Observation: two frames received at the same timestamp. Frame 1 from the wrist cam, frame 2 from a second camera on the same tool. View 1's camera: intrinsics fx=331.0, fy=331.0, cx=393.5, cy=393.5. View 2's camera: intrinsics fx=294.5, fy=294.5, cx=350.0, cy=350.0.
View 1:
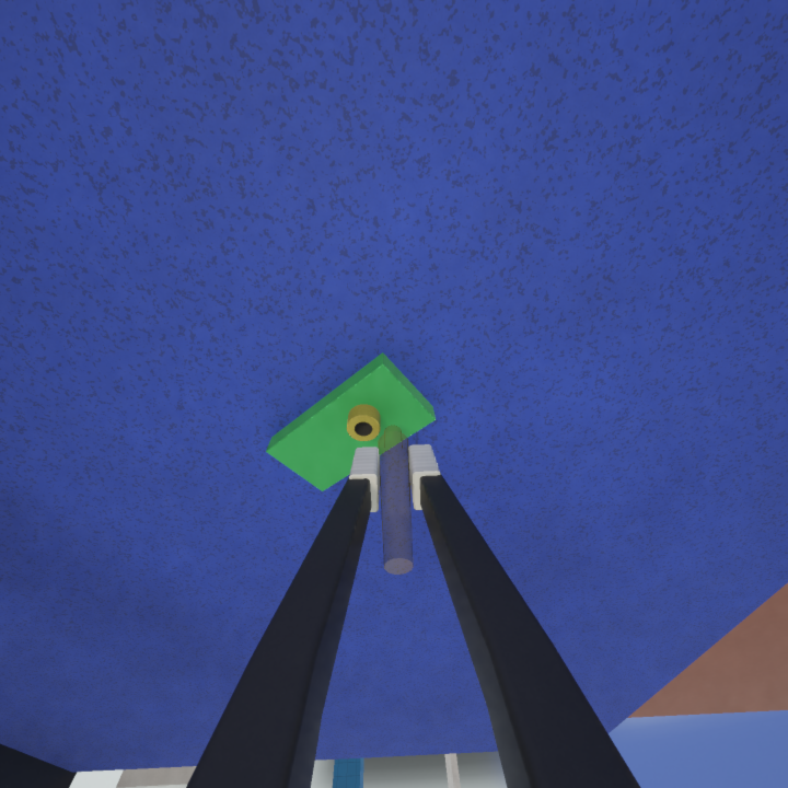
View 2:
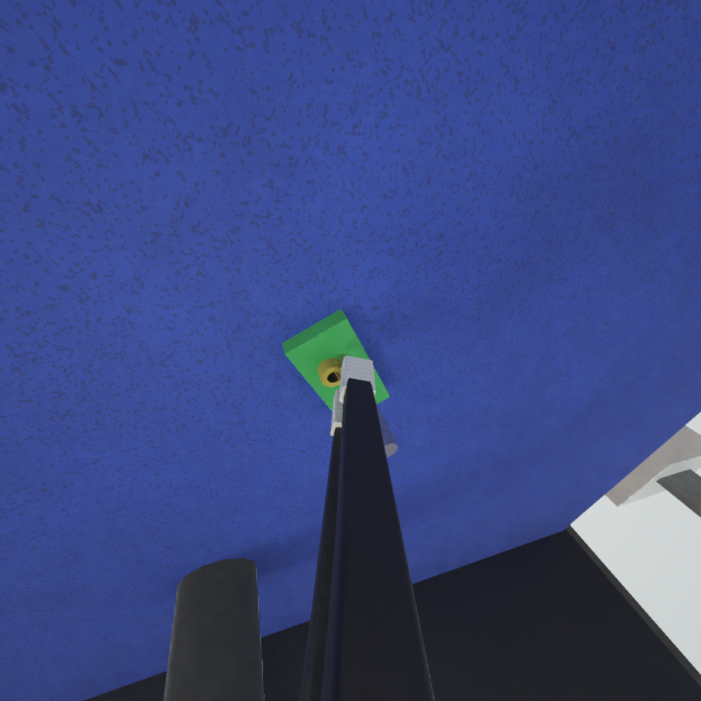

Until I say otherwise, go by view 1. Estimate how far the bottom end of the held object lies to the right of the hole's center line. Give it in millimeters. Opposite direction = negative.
13.3
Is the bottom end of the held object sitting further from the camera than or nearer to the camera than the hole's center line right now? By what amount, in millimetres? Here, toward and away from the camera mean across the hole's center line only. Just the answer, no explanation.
further, 1.2 mm
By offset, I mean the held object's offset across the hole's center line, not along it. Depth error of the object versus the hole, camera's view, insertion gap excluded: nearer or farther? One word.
farther
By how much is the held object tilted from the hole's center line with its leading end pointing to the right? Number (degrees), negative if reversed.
0
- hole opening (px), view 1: [363, 429]
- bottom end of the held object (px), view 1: [392, 431]
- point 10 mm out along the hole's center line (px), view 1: [362, 443]
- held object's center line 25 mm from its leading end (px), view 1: [394, 472]
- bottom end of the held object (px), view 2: [341, 358]
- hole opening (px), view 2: [334, 377]
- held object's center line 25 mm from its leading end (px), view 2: [356, 388]
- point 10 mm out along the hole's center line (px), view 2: [338, 388]
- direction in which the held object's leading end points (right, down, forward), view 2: [-0.32, -0.56, 0.77]
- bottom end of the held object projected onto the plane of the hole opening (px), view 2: [341, 358]
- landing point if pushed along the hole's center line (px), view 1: [392, 431]
